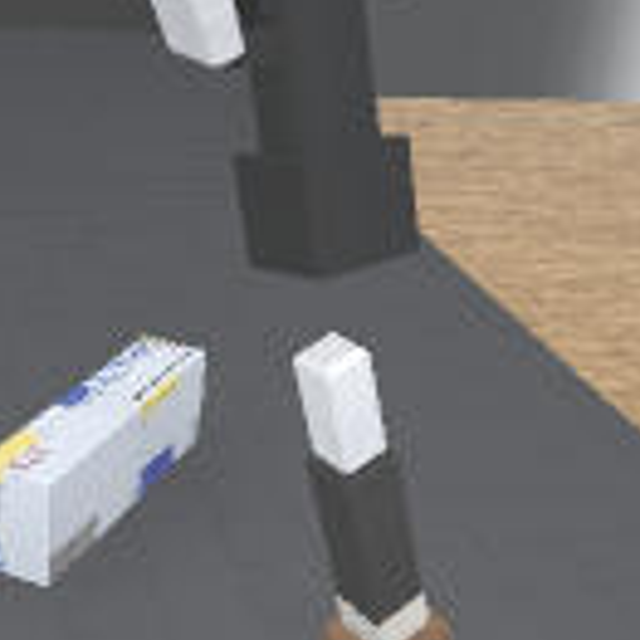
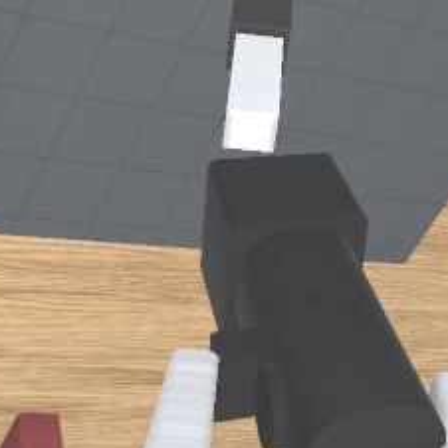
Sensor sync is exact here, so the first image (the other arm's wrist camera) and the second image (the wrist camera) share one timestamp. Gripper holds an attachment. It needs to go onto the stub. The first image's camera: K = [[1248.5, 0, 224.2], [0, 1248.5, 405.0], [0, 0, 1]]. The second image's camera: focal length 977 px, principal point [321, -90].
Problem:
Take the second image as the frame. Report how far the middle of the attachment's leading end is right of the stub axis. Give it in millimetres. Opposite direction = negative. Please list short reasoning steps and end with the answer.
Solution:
Leading end at [266, 211], stub at [250, 134]
Gap along the axis ≈ 16.2 mm
Pushed straight on, it lands at [270, 139]
Its miss has a component of 21.1 px right
Scale that way ≈ 5.82 px/mm
Offset = 21.1 / 5.82 = 3.6 mm
Answer: 3.6
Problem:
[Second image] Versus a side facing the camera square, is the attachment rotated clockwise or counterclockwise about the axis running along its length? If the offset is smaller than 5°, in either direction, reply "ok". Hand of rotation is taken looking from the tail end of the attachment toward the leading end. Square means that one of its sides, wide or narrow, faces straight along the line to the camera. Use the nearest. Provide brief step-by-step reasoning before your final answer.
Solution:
Across its leading end, its midline runs from [203, 216] to [326, 207]
Square to the camera, that would run from [207, 238] to [324, 184]
So it's rolled about 24° clockwise
Answer: clockwise
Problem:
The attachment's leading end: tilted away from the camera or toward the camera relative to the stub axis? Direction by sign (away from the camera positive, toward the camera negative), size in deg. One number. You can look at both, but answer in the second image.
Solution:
14
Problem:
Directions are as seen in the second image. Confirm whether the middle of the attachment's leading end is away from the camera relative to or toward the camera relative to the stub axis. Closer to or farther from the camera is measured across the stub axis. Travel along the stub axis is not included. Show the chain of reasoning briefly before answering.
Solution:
The second image: leading end at [266, 211], stub at [250, 134]
The first image: leading end at [333, 259], stub at [329, 350]
Let g be the gap along the axis, d the offset away from the second image's camera, and s the offset to the right in the second image
s ≈ 3.6 mm
In the second image it looks 11.6 mm out along the axis: 0.68 g + 0.73 d - 0.01 s = 11.6
In the first image it looks 13.8 mm out along the axis: 0.8 g - 0.49 d + 0.35 s = 13.8
Solving: g = 16.2 mm, d = 0.9 mm
Answer: away
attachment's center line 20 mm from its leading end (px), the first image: [317, 129]
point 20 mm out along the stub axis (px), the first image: [308, 248]
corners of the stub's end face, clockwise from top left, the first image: [300, 352], [332, 332], [359, 348], [326, 369]
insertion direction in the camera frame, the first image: [0.21, 0.76, 0.62]
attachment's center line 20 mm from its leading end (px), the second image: [299, 292]
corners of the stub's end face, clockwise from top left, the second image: [231, 117], [272, 121], [267, 151], [228, 147]
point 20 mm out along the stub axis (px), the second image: [241, 225]
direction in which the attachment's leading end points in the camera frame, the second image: [-0.28, -0.28, 0.92]
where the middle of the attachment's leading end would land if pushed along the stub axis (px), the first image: [348, 341]
